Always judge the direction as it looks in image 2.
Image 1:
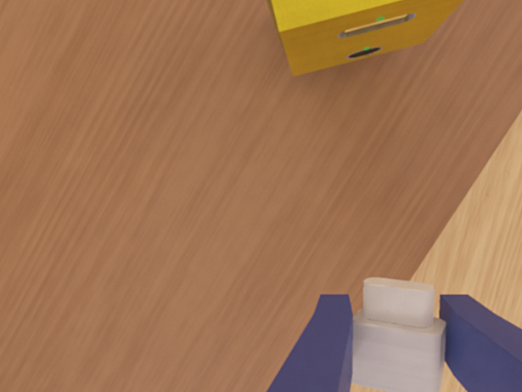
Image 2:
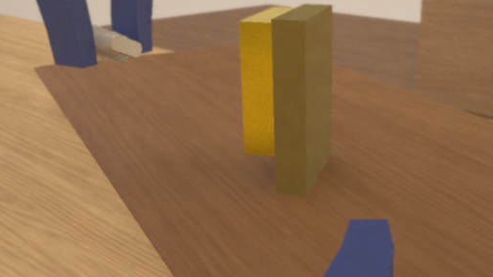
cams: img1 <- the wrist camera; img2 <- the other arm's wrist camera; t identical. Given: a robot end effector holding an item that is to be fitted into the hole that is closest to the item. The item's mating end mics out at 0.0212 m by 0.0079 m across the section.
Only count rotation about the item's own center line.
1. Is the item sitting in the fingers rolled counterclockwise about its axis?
No
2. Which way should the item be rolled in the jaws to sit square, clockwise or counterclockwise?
Counterclockwise
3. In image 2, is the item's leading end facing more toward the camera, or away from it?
Toward
